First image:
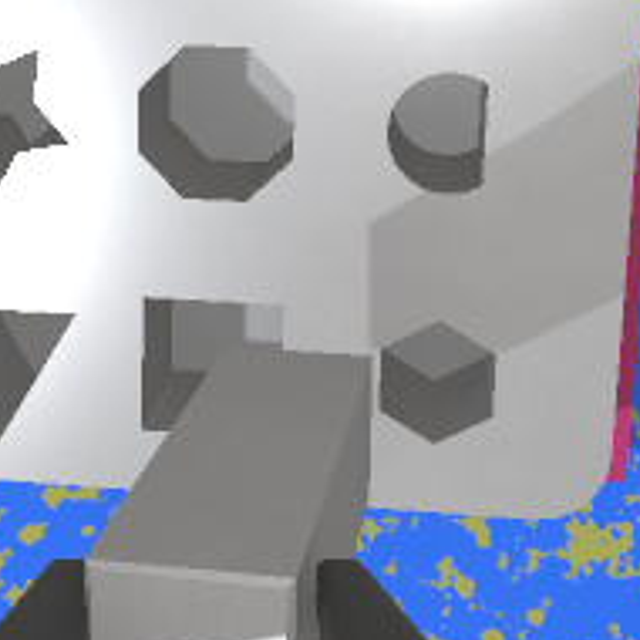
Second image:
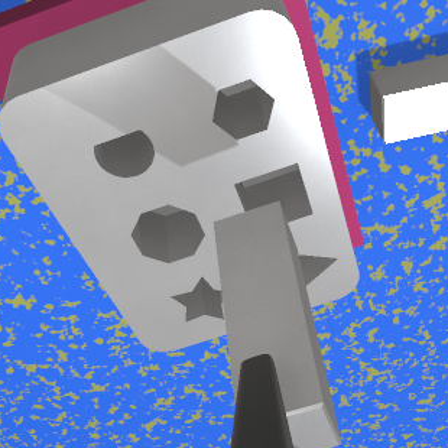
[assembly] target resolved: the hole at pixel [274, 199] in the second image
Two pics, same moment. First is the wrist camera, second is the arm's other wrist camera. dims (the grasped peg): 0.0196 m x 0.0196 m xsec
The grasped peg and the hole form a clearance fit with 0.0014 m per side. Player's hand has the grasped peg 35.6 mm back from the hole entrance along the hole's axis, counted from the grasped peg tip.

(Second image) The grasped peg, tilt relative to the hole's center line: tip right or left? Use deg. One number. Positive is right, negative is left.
2
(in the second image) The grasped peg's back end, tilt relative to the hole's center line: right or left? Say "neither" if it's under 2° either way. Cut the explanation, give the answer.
neither
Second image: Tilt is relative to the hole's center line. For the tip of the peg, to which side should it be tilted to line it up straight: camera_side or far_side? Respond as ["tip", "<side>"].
["tip", "far_side"]
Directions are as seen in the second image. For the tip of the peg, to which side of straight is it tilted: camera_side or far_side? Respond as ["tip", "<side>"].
["tip", "camera_side"]
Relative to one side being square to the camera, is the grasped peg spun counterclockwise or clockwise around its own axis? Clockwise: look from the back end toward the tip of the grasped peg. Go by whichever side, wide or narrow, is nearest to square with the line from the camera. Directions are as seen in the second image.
counterclockwise
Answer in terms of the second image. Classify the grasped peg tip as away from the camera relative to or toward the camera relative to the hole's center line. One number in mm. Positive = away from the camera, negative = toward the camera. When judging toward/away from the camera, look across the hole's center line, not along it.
-15.8
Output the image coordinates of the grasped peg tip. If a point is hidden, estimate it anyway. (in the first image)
[298, 420]
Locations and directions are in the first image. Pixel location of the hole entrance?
[211, 368]
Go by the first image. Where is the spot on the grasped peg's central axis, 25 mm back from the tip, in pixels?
[267, 490]
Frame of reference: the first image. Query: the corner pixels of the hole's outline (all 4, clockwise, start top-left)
[142, 296], [284, 305], [280, 439], [141, 430]
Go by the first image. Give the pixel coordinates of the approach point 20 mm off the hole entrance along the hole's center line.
[192, 415]
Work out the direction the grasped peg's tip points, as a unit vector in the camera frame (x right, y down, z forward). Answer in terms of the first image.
[0.20, -0.19, 0.96]
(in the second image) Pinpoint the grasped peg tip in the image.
[256, 234]
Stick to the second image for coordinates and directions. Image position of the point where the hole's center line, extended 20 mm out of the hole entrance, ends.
[284, 235]
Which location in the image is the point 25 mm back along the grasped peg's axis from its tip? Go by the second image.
[267, 296]
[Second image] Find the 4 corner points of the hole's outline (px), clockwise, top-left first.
[233, 184], [297, 162], [313, 214], [253, 233]
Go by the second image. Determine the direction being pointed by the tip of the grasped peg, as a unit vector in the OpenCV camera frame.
[-0.14, -0.77, 0.62]
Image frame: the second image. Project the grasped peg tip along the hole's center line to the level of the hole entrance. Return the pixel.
[241, 166]
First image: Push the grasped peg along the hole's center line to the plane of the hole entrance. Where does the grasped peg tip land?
[318, 335]
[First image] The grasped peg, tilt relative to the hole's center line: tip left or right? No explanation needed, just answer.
right
